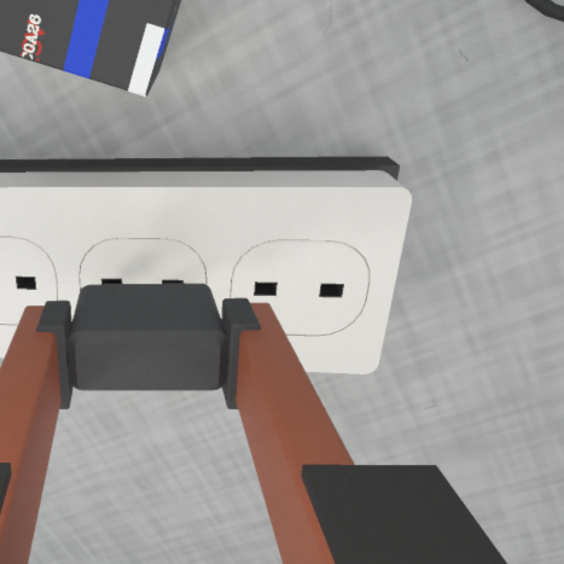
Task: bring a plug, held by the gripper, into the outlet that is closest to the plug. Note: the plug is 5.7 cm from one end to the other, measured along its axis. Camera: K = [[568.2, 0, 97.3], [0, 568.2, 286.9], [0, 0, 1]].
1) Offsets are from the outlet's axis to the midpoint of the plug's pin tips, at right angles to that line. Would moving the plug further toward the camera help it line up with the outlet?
No

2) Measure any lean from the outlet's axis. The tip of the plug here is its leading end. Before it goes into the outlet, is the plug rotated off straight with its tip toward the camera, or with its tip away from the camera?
It's rotated with its tip away from the camera.

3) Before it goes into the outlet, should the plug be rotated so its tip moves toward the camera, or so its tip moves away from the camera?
It should be rotated so its tip moves toward the camera.

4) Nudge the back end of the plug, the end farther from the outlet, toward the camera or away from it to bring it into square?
Away from it

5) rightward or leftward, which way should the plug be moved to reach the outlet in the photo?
leftward

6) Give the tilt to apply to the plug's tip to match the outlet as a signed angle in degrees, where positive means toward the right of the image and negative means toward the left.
+4.1°

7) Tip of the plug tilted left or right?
Left
